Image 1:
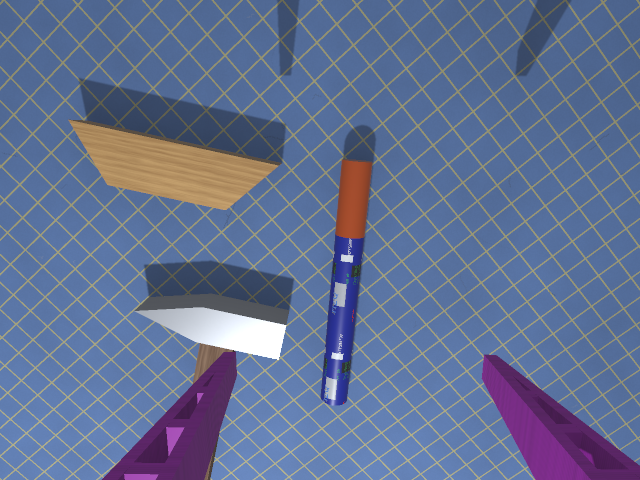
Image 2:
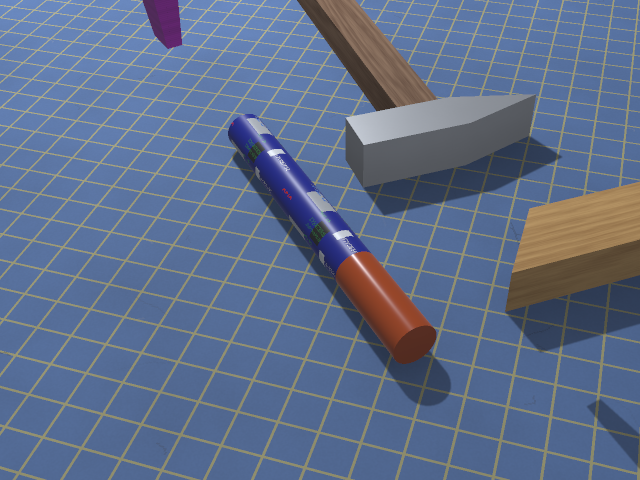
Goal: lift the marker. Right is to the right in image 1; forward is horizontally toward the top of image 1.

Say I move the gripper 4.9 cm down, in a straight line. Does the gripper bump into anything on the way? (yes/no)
no

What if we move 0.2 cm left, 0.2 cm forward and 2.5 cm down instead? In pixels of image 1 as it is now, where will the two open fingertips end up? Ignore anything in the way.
(242, 329) and (457, 332)
